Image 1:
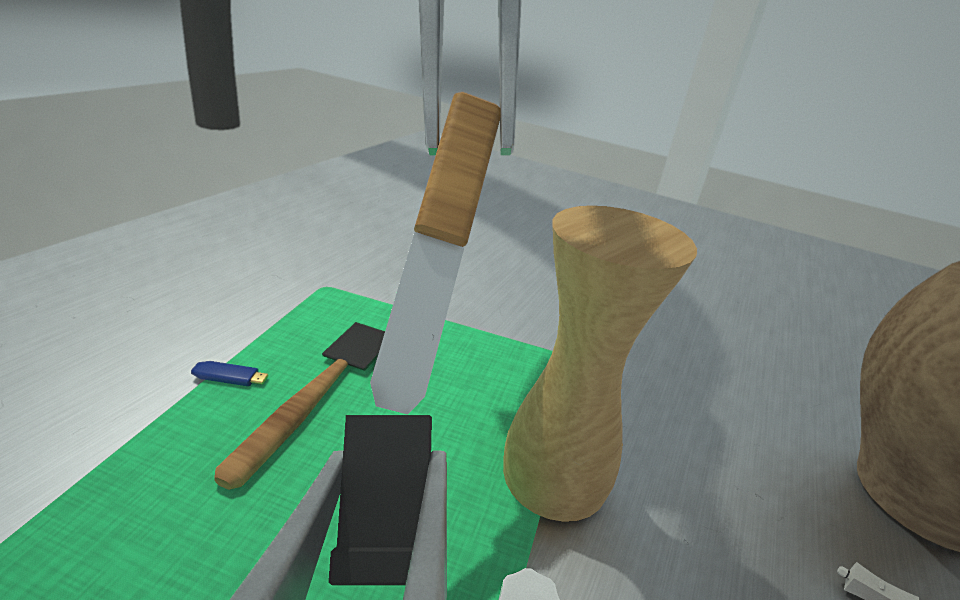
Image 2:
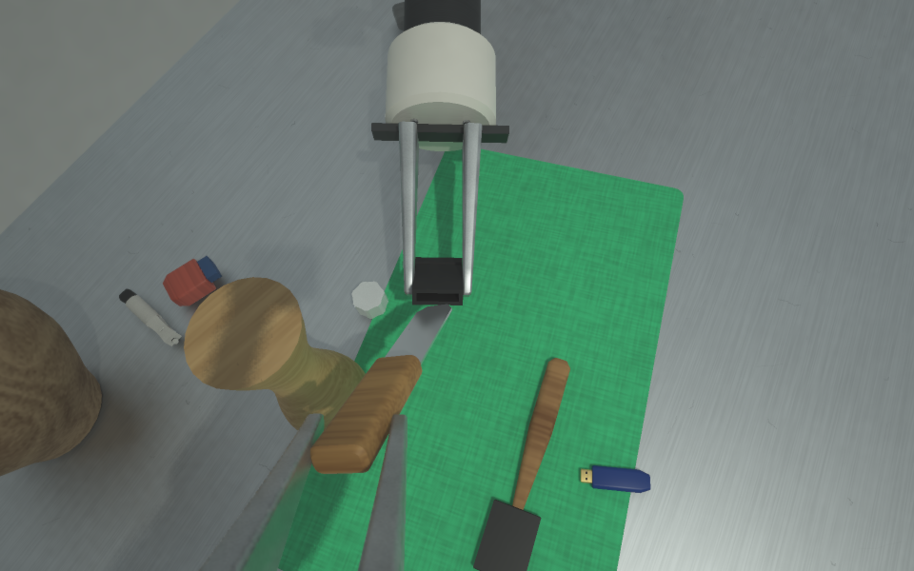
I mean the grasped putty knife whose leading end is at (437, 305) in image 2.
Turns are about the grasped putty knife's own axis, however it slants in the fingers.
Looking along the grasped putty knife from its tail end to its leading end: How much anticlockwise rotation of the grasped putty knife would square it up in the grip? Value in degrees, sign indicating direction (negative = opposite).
-14
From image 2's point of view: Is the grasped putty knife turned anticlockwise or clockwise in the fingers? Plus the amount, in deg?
Anticlockwise, 14 degrees
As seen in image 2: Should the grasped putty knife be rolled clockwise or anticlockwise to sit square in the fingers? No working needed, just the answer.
Clockwise
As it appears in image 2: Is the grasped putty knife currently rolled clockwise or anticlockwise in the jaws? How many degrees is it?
Anticlockwise, 14 degrees
